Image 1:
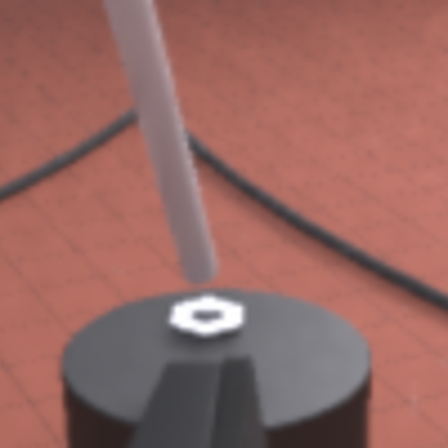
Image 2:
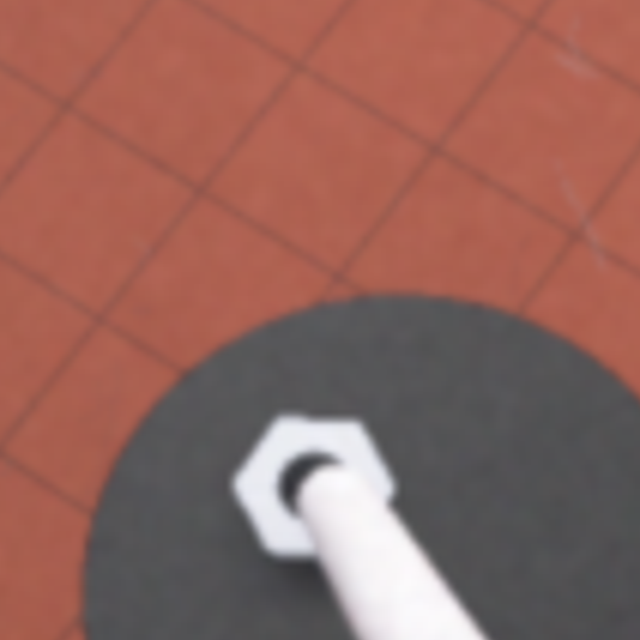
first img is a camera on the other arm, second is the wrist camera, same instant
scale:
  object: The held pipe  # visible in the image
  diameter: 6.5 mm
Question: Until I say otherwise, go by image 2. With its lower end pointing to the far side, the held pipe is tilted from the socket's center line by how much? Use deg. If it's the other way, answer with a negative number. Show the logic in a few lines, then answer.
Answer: Lower end at (337, 505)
50 mm back along its center line: (406, 621)
If it were straight, that would be at (298, 231)
The difference has a component of 361.4 px to the near side
At about 14.51 px/mm, that's 361.4 / 14.51 = 24.9 mm
Its rear end leans asin(24.9 / 50) = 30° that way, so its lower end points to the far side
Answer: 30

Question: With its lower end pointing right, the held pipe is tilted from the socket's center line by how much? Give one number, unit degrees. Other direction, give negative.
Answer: -4

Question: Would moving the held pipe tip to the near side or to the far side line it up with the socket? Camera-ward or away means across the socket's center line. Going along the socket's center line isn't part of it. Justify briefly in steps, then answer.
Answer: Image 2: lower end at (337, 505), socket at (314, 486)
Image 1: lower end at (200, 270), socket at (207, 315)
Let g be the gap along the axis, d the offset away from image 2's camera, and s the offset to the right in image 2
s ≈ 1.7 mm
In image 2 it looks -1.9 mm out along the axis: 0.36 g + 0.93 d - 0.01 s = -1.9
In image 1 it looks 8.1 mm out along the axis: 0.9 g + 0.41 d - 0.17 s = 8.1
Solving: g = 12.4 mm, d = -6.8 mm
Answer: Far side

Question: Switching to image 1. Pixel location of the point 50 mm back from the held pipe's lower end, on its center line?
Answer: (148, 77)

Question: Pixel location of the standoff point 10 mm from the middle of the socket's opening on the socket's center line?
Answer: (206, 267)

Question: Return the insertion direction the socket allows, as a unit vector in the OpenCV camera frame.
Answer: [-0.04, 0.88, 0.47]

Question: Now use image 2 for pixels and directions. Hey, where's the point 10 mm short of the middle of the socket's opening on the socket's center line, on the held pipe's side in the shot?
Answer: (307, 444)

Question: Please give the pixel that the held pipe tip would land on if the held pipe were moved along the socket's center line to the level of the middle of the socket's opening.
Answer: (344, 555)

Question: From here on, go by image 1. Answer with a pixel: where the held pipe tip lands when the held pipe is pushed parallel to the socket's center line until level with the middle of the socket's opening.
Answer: (201, 331)
